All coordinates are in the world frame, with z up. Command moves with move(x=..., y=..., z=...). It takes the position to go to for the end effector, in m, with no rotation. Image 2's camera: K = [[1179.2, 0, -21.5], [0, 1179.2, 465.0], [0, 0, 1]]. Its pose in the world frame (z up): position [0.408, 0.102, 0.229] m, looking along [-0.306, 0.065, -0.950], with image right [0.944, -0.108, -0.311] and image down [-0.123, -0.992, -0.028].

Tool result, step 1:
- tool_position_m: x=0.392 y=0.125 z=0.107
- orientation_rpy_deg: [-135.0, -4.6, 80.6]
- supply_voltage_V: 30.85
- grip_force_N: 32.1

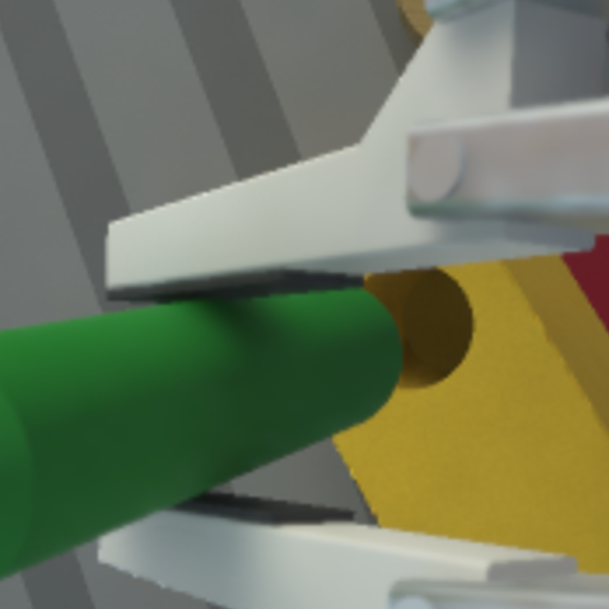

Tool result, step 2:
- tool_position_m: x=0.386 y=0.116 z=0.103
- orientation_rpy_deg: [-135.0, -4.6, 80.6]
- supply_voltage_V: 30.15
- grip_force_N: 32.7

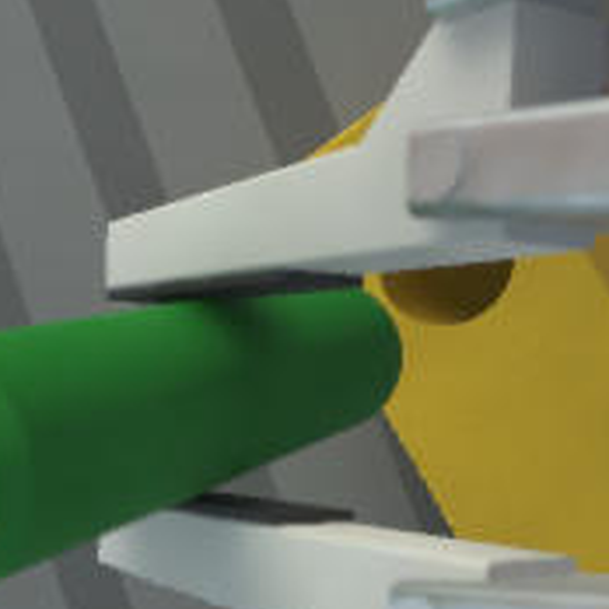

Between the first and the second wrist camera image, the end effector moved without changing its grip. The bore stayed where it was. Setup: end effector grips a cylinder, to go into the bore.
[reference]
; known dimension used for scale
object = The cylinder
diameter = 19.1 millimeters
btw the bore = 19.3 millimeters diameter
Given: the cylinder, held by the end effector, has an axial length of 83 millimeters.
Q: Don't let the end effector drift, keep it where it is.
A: move(x=0.386, y=0.116, z=0.103)
